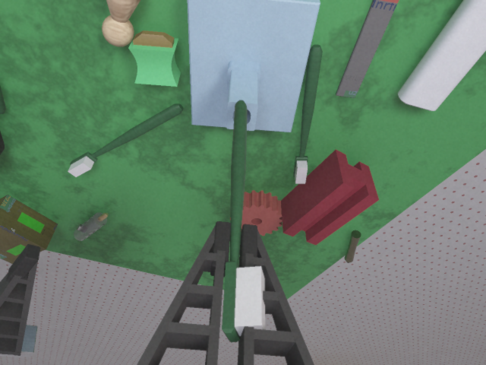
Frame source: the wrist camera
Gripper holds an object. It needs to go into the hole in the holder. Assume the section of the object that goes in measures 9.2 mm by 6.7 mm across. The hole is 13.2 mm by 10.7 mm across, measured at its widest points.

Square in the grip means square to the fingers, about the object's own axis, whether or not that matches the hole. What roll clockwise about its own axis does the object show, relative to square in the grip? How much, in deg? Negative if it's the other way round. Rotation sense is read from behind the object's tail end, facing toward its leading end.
-18

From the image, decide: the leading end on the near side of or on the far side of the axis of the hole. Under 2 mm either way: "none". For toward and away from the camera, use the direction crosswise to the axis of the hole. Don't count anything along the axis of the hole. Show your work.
Leading end at [241, 103], hole at [241, 116]
Gap along the axis ≈ 1.9 mm
Pushed straight in, it lands at [241, 101]
Its miss has a component of 14.9 px to the near side
Scale that way ≈ 1.38 px/mm
Offset = 14.9 / 1.38 = 10.8 mm
Answer: Near side
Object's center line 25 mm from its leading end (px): [240, 131]
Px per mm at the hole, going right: 1.6
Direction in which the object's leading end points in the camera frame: [0.02, -0.74, 0.67]
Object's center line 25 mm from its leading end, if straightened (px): [240, 131]
